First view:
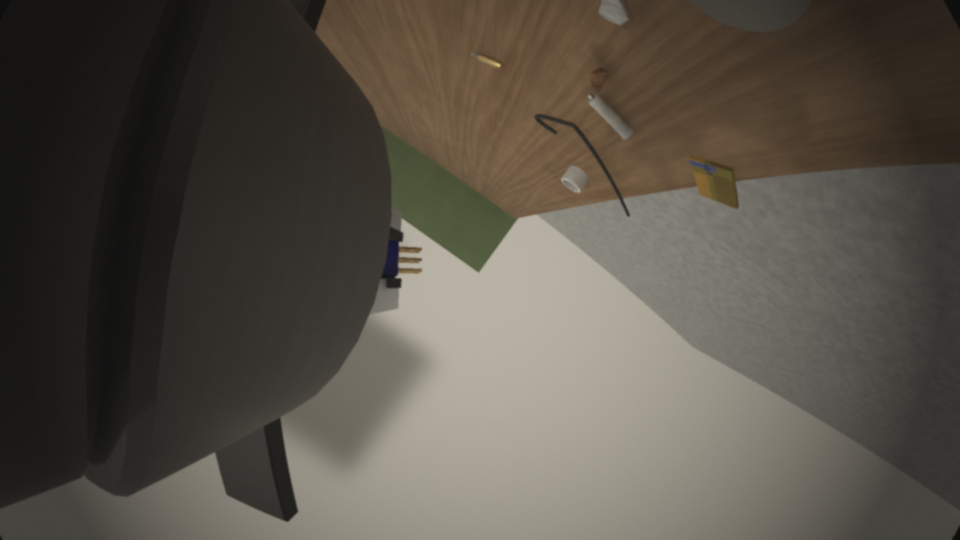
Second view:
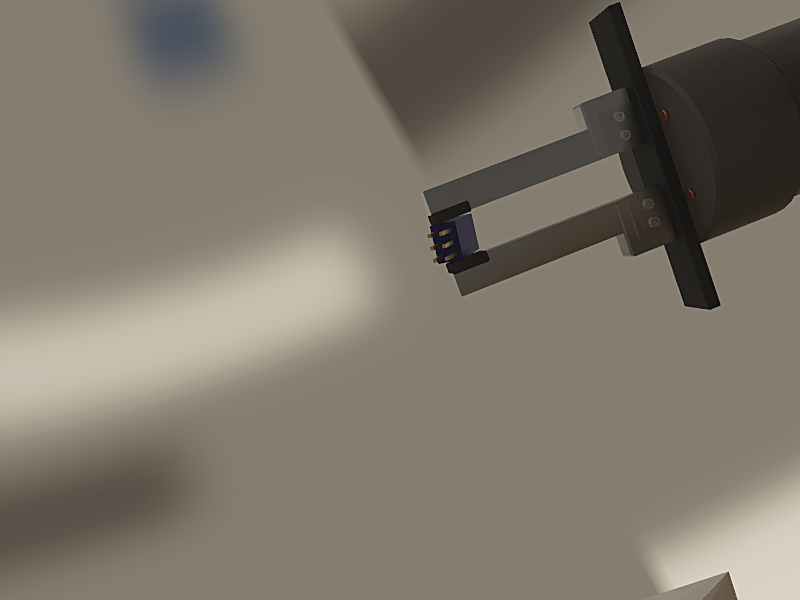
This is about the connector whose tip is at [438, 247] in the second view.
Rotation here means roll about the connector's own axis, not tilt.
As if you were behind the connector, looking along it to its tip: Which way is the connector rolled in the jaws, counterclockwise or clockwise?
Counterclockwise

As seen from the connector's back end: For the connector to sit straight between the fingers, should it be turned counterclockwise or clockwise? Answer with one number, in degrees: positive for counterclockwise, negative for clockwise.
-8
